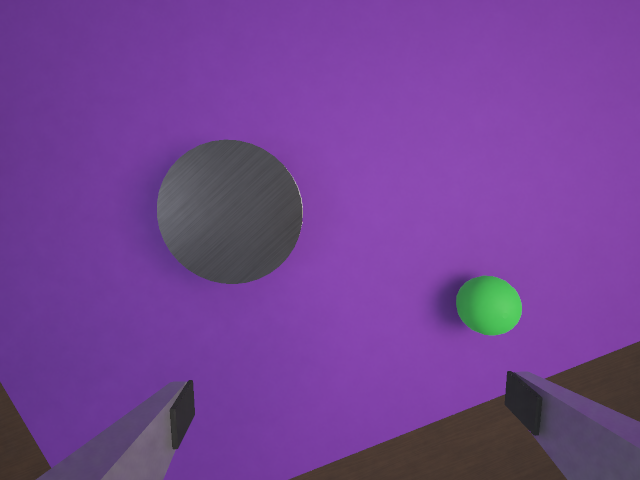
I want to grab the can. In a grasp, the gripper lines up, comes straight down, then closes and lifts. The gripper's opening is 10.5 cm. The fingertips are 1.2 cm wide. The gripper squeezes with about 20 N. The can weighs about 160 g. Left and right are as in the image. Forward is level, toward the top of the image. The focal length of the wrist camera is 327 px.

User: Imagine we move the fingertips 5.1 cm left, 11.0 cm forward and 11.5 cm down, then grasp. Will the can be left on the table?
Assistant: Yes

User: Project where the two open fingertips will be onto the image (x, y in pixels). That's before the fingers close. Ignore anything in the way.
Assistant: (164, 124) and (331, 125)

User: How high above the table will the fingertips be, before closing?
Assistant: 1.3 cm

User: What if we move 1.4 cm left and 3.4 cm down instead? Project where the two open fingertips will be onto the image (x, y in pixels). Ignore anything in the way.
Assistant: (187, 350) and (427, 344)

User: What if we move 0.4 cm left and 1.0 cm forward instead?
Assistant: (181, 368) and (497, 359)

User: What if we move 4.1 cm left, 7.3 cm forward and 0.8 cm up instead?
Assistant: (18, 168) and (401, 168)

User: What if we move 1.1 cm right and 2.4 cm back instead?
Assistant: (231, 461) and (530, 449)

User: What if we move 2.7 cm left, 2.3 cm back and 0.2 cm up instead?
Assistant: (114, 466) and (427, 453)

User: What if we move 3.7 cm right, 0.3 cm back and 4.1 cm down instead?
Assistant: (306, 346) and (528, 340)
